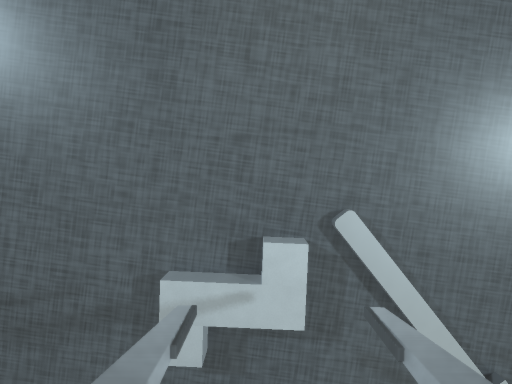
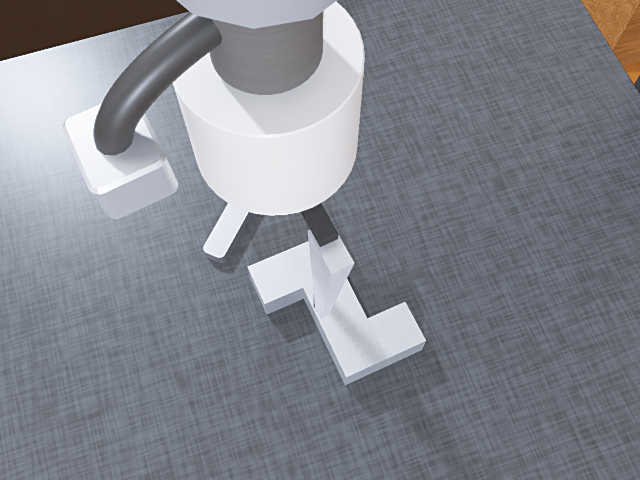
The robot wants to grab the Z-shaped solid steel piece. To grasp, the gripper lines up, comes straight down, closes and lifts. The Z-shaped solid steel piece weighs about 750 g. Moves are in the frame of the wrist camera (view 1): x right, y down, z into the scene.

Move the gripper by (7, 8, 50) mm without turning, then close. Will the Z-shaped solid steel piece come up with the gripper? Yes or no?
No

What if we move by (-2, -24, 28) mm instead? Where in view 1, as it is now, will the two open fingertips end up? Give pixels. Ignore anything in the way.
(203, 250) and (344, 251)

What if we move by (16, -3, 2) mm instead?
(230, 301) and (394, 302)

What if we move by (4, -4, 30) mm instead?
(212, 284) and (353, 285)
